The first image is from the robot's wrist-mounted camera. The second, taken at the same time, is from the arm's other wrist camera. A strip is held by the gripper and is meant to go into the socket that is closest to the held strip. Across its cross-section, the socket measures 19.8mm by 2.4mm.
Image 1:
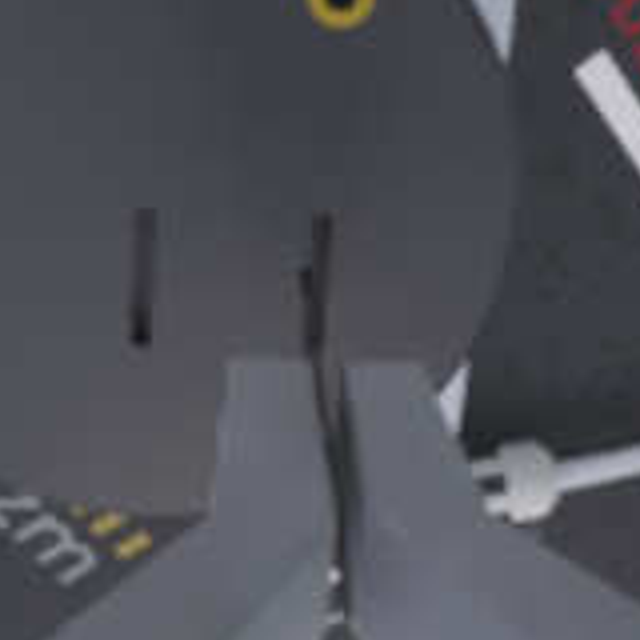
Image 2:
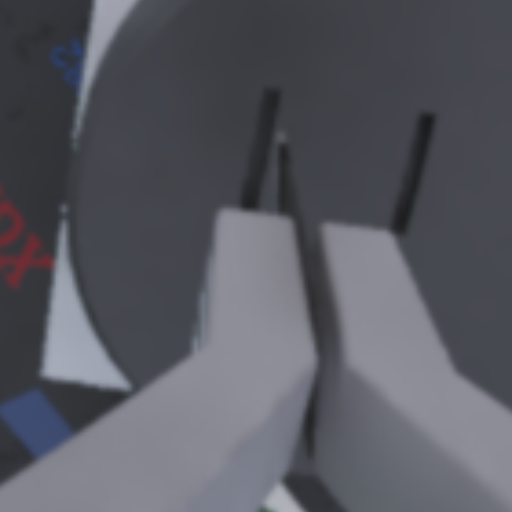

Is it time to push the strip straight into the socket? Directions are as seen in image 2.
Not yet. Roll the strip 9.1 degrees clockwise, as seen from its tail end. Shift the strip 1.6 mm left and 1.5 mm towards the camera. Then push it straight in.
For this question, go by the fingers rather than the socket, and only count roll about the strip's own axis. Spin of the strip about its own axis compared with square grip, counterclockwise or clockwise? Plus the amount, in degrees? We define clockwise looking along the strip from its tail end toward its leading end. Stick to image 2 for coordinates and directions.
Counterclockwise, 9.1 degrees
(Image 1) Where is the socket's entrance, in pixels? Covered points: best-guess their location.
(317, 286)
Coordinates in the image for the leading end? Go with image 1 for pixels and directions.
(308, 318)
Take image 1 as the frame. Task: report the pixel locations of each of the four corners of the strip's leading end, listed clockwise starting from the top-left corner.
(297, 252), (306, 251), (318, 381), (310, 382)
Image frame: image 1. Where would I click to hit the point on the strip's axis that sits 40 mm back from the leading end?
(336, 522)
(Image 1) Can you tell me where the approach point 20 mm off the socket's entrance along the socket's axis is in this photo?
(330, 361)
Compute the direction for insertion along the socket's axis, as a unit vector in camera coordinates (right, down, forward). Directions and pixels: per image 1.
[-0.05, -0.28, 0.96]
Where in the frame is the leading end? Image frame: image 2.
(277, 196)
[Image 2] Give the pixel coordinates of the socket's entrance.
(259, 154)
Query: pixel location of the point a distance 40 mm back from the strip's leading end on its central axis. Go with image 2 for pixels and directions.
(308, 351)
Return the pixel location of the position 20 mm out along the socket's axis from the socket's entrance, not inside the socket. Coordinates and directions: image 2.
(268, 217)
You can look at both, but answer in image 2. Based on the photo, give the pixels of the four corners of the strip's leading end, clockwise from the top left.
(276, 132), (284, 132), (279, 257), (272, 257)
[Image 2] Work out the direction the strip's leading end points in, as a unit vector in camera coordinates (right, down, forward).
[-0.06, -0.21, 0.98]
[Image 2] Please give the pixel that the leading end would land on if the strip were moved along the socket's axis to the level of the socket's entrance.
(272, 162)
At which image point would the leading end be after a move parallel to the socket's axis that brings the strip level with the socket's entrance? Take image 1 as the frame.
(302, 279)
